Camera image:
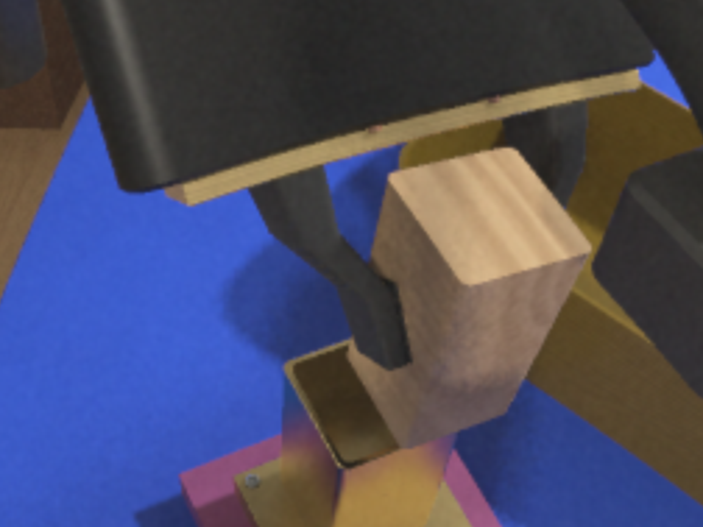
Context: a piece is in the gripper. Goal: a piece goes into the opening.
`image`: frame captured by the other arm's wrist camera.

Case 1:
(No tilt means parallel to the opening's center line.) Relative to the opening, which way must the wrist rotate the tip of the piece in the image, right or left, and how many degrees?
Right, 3 degrees
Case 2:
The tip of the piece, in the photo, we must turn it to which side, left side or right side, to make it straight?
right
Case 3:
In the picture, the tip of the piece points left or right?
left
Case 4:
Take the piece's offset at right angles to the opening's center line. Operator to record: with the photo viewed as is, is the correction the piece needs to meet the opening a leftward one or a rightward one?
Leftward
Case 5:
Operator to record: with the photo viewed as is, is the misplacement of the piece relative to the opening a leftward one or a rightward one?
Rightward
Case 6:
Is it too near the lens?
No
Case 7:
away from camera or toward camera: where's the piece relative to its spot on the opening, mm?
away from camera, 7 mm
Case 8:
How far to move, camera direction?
7 mm toward the camera.
